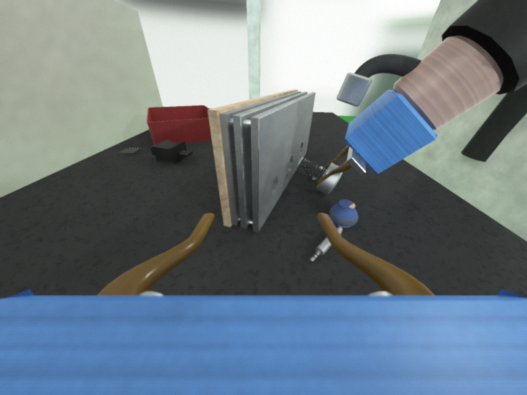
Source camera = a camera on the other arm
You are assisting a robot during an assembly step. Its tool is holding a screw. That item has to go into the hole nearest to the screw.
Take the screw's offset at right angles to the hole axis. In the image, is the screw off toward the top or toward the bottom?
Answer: Top
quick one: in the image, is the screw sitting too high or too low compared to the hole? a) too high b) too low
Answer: a
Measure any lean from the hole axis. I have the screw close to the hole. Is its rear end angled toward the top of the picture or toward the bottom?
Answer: Bottom
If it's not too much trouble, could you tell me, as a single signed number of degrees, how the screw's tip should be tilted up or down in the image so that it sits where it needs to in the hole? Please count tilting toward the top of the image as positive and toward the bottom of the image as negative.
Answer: -17°
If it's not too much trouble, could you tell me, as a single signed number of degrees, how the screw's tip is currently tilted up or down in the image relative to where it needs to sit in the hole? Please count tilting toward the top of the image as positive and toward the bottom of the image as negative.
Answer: +17°
